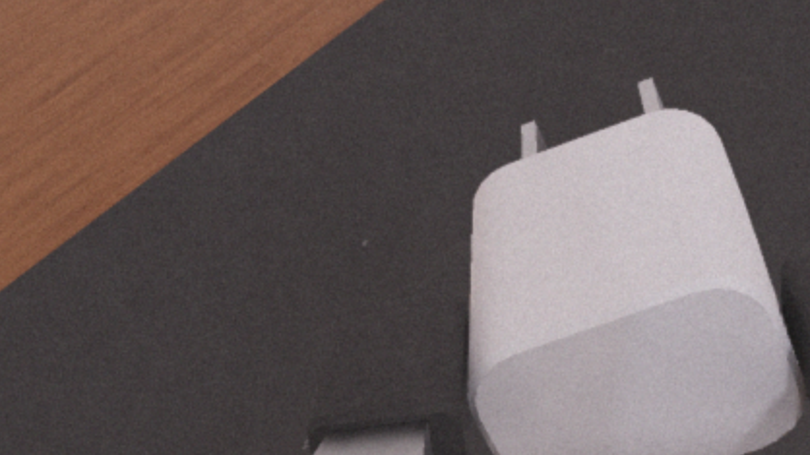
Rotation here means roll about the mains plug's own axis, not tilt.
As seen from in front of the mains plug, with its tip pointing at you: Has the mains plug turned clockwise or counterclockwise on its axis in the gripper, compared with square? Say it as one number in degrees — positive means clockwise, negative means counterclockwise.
+16
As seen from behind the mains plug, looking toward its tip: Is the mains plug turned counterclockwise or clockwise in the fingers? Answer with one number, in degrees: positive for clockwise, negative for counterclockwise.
-16
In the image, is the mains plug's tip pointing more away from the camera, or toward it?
away
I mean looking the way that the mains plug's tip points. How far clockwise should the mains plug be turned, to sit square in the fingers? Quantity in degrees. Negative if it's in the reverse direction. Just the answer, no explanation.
+16
